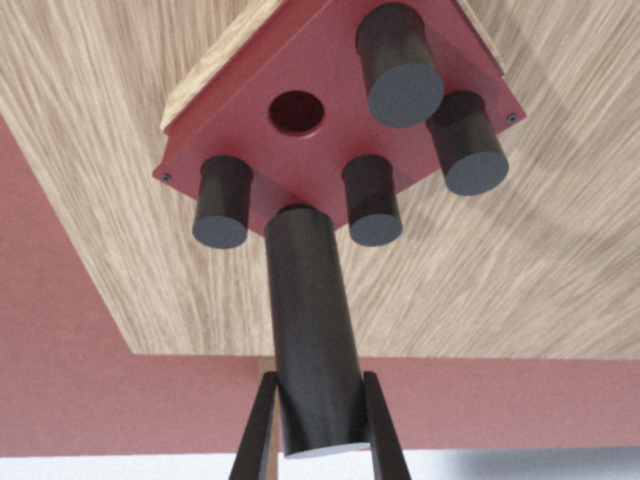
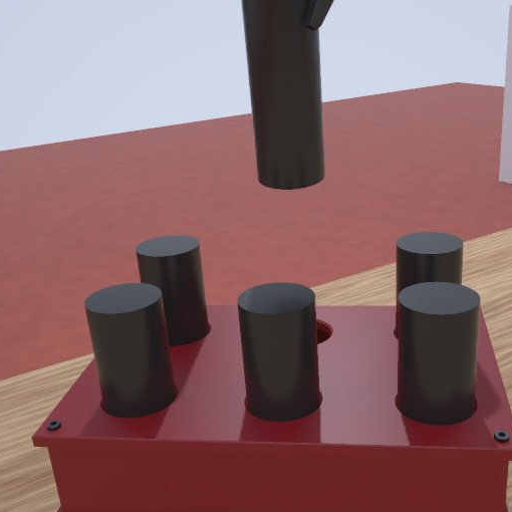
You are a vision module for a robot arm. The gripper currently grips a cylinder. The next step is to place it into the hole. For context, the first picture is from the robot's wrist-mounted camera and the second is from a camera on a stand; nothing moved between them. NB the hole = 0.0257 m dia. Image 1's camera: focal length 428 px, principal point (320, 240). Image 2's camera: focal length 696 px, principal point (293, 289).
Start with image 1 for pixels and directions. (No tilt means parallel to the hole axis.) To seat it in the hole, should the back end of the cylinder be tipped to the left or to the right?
left
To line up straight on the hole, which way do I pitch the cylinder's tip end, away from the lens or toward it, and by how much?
Away from the lens, 5.2°
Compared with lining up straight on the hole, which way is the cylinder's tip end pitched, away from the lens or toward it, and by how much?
Toward the lens, 5.2°
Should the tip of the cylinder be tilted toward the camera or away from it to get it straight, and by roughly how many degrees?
Away from the camera, 5.2°
